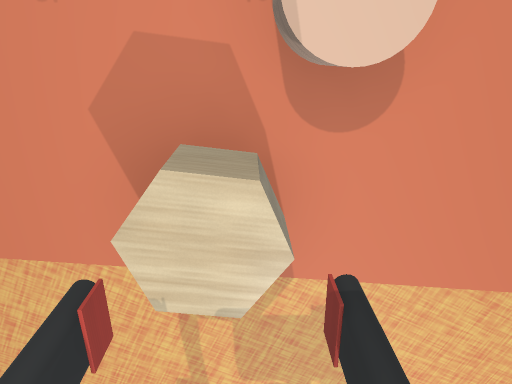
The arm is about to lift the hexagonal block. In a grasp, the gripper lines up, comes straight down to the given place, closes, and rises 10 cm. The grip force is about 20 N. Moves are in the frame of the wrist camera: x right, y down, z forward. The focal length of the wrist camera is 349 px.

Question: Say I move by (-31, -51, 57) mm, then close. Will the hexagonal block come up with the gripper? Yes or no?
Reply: No
